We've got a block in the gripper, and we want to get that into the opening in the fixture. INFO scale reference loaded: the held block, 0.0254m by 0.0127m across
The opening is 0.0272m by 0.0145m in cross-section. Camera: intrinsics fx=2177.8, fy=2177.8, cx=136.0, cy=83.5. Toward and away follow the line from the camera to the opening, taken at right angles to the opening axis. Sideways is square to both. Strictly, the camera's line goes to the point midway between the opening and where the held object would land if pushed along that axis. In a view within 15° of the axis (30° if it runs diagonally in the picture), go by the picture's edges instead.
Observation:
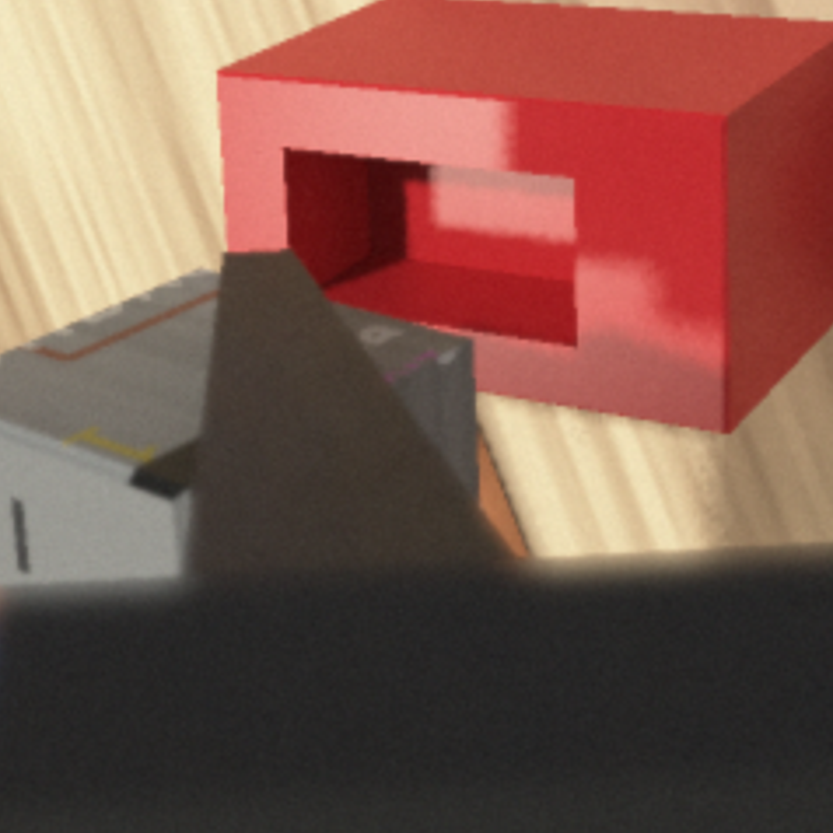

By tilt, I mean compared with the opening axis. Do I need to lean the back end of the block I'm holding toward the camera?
Yes.
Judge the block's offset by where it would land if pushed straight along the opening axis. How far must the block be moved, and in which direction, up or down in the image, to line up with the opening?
5 mm up
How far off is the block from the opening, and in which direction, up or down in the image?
5 mm down
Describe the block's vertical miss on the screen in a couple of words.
Too far down
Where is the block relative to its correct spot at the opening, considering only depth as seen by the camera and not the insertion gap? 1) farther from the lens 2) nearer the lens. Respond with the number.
2
